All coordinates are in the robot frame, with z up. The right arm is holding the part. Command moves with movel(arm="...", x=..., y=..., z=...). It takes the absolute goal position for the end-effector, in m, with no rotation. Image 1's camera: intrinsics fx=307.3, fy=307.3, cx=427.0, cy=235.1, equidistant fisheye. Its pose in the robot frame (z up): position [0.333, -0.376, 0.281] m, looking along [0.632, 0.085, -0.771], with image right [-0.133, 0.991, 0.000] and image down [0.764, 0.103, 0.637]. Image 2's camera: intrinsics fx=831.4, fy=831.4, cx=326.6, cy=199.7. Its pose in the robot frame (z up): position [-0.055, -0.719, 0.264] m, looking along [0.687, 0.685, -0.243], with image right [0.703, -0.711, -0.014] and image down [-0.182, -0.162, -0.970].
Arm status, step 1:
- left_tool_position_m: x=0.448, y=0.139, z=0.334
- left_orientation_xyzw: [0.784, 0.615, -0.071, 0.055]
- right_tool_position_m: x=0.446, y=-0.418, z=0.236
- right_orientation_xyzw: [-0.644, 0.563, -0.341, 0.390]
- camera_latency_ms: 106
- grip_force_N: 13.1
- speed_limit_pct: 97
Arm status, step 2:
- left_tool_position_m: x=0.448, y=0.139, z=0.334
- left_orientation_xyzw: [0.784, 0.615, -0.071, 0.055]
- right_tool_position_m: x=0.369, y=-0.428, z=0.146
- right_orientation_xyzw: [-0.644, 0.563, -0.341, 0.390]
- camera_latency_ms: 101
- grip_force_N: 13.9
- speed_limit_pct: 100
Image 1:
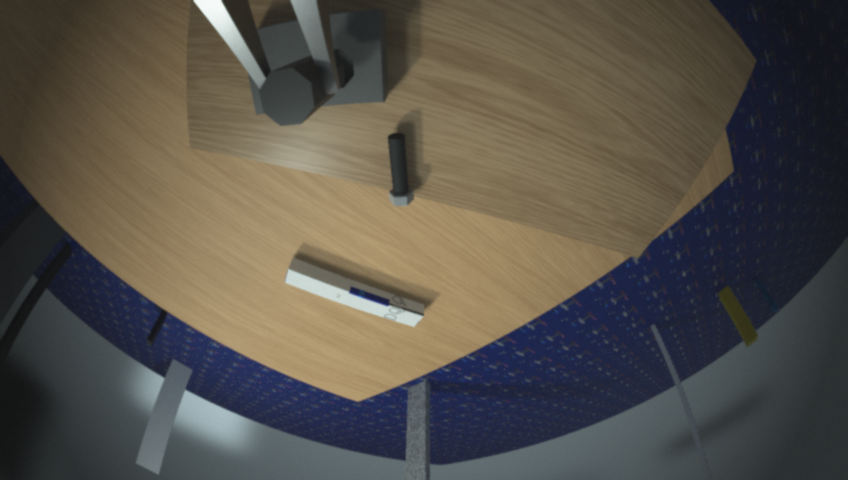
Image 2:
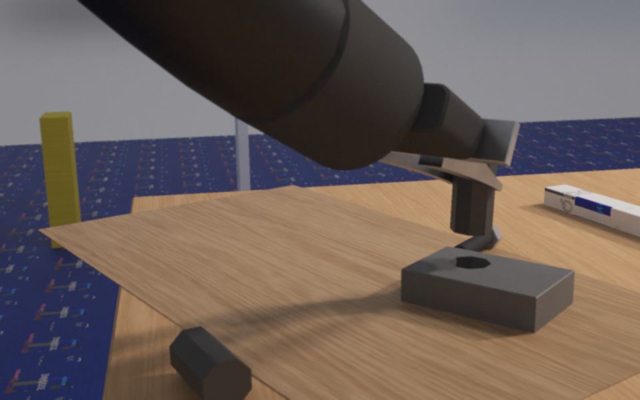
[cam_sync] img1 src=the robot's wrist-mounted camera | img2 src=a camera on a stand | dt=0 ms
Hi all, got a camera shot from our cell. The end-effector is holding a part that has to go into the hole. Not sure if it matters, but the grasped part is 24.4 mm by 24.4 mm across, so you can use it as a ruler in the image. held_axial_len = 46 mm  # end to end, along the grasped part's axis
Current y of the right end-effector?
-0.428 m

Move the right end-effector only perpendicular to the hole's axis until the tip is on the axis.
movel(arm="right", x=0.369, y=-0.428, z=0.146)
